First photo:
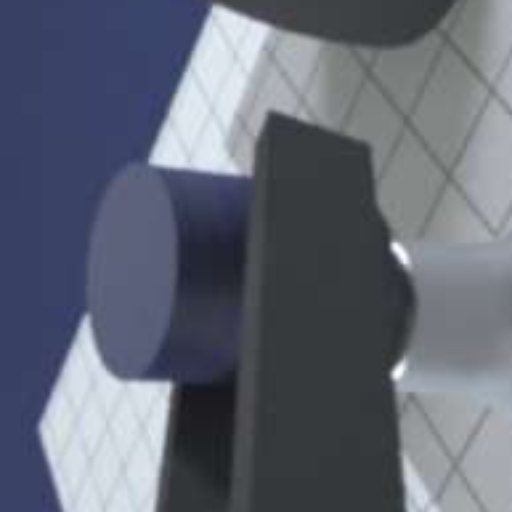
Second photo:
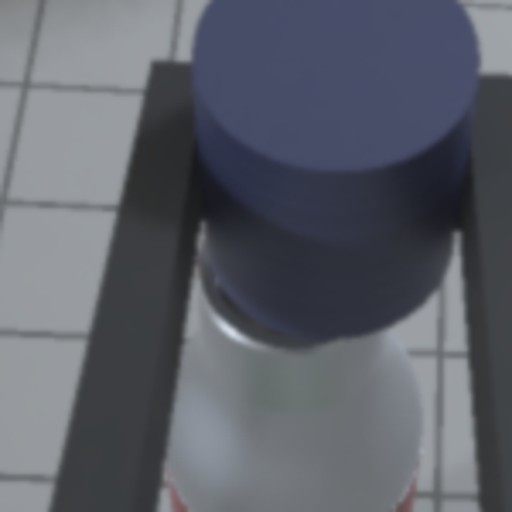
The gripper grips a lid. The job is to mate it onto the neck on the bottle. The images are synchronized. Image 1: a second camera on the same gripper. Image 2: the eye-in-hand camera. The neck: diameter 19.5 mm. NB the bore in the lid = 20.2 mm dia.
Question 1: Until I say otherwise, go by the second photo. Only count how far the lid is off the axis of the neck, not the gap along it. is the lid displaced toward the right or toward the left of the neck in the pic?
toward the right
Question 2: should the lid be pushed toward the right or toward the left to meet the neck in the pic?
toward the left
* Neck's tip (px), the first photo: (370,313)
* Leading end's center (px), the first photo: (341,286)
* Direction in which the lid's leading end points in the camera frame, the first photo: [0.83, 0.07, 0.56]
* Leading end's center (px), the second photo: (330,231)
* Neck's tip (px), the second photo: (294,265)
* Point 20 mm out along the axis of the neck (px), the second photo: (295,149)
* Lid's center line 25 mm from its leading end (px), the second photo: (336,74)
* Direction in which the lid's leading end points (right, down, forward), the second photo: [-0.09, 0.58, 0.81]
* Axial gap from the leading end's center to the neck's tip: 5.4 mm
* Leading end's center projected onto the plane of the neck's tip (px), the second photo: (329,260)
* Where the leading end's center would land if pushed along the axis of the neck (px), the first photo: (377,288)
